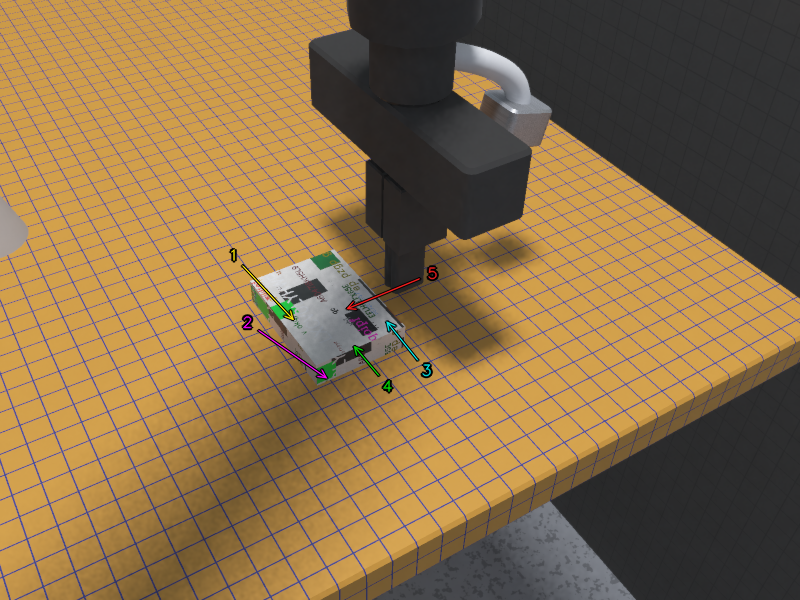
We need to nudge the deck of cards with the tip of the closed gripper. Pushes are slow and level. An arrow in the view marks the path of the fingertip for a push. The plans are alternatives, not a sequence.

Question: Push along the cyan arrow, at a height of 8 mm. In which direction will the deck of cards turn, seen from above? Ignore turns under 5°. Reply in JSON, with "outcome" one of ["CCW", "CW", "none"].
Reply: {"outcome": "CCW"}

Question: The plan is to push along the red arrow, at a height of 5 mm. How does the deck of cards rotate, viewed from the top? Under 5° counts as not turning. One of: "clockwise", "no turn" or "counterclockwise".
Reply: no turn

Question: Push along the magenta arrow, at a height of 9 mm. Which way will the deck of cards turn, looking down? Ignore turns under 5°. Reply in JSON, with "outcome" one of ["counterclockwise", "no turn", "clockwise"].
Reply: {"outcome": "counterclockwise"}
